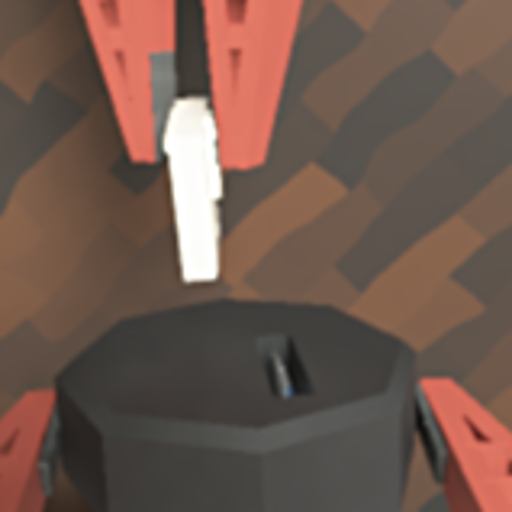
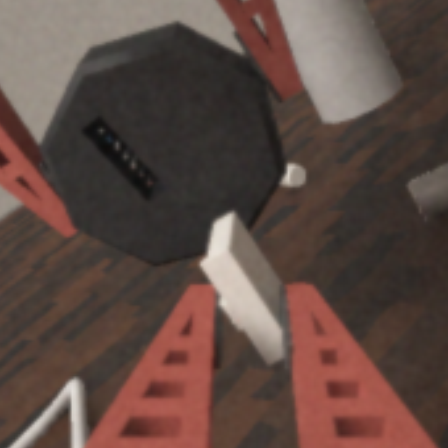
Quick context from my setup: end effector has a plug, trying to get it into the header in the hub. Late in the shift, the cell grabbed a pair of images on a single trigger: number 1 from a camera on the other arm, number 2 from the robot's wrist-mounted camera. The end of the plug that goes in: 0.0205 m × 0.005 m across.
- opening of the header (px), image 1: x=282, y=363
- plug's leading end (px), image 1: x=202, y=253
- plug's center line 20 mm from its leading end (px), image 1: x=189, y=137
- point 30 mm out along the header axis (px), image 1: x=276, y=142
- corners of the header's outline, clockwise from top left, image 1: x=253, y=337, x=289, y=334, x=316, y=394, x=274, y=397
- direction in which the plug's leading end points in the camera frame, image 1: [0.10, 0.92, 0.38]
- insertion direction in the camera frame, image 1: [0.04, 0.97, 0.24]
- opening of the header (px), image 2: x=124, y=160
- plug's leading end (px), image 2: x=250, y=257
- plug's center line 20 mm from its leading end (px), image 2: x=248, y=300
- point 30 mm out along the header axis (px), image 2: x=99, y=230
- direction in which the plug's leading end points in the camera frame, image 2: [0.07, -0.24, 0.97]
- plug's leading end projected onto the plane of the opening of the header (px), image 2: x=249, y=239
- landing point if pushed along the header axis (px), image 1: x=204, y=296
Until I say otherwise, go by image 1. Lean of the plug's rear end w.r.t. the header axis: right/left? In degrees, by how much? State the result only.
left, 3 deg
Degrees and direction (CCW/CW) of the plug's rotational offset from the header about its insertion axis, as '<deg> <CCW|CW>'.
6 CW
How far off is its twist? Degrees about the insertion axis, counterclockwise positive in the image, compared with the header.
-6
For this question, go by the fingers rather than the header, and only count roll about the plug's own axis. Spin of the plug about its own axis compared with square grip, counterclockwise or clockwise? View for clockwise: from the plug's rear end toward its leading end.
counterclockwise
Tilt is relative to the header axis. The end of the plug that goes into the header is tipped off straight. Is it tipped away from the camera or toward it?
away
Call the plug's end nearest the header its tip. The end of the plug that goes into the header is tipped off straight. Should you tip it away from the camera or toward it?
toward
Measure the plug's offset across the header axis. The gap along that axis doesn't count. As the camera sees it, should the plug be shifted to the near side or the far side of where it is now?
the near side
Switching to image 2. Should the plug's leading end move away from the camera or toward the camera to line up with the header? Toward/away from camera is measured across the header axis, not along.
toward
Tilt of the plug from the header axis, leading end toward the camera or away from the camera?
away
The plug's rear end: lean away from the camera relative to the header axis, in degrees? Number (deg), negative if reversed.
-8
